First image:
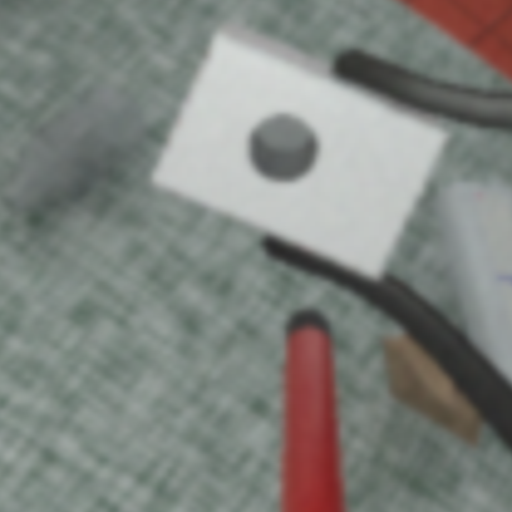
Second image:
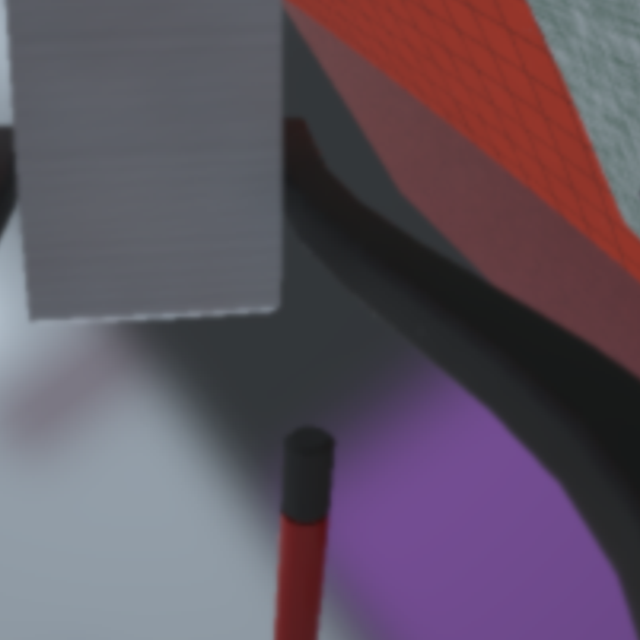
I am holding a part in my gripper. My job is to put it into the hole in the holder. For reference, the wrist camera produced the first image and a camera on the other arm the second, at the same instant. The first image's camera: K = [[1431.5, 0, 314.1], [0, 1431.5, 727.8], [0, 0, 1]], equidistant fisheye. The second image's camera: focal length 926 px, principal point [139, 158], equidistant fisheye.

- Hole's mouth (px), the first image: [283, 148]
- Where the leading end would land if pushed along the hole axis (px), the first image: [307, 292]
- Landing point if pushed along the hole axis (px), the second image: [316, 276]
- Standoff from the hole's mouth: 25.3 mm
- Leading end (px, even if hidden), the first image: [308, 328]
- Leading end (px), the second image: [309, 436]
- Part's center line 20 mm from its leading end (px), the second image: [303, 542]

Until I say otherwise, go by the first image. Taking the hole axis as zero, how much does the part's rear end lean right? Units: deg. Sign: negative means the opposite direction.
0

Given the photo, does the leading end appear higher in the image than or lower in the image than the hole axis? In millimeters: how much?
26.9 mm lower

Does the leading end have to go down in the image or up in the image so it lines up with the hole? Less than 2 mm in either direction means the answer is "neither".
Up
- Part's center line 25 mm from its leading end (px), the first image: [309, 371]
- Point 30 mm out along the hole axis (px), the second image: [146, 422]
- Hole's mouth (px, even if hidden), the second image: [139, 247]
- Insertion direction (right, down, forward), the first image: [-0.01, -0.52, 0.86]
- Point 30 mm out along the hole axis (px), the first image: [281, 173]
